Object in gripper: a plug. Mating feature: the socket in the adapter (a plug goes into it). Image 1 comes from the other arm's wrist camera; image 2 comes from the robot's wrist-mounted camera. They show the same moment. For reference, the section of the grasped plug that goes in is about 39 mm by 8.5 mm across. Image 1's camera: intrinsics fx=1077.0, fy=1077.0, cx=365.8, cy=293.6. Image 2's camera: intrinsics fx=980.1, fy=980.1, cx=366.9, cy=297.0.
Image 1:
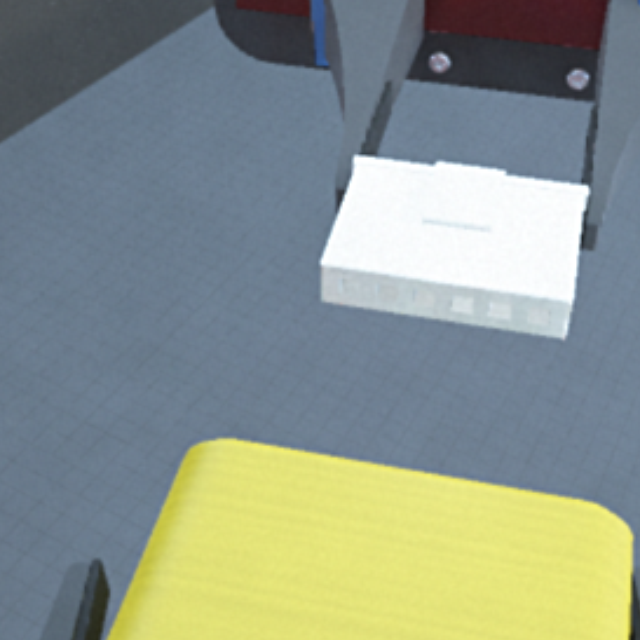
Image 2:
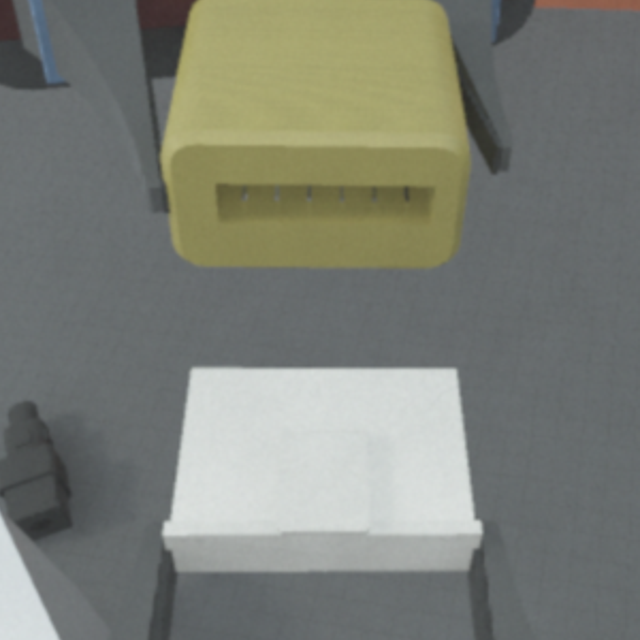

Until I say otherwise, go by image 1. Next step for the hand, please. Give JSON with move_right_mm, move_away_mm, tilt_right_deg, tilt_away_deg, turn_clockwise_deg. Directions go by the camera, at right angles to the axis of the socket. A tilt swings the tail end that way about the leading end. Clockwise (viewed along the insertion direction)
{"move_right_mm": 0.0, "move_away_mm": 0.0, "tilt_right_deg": 0, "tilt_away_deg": 0, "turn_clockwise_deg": 0}
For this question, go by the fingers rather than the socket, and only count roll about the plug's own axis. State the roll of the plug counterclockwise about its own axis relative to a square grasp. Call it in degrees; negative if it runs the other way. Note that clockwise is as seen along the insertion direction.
0
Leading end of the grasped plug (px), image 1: [443, 301]
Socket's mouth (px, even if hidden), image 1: [389, 530]
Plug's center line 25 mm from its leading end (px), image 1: [465, 204]
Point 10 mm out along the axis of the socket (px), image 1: [404, 468]
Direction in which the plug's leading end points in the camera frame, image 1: [-0.21, 0.67, -0.71]
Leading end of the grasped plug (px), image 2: [324, 386]
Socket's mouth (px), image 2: [325, 204]
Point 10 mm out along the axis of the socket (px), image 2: [325, 240]
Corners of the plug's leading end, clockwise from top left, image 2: [192, 367], [455, 367], [450, 404], [197, 403]
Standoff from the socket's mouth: 43.3 mm
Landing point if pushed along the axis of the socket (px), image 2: [325, 204]
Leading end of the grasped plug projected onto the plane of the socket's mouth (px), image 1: [389, 530]
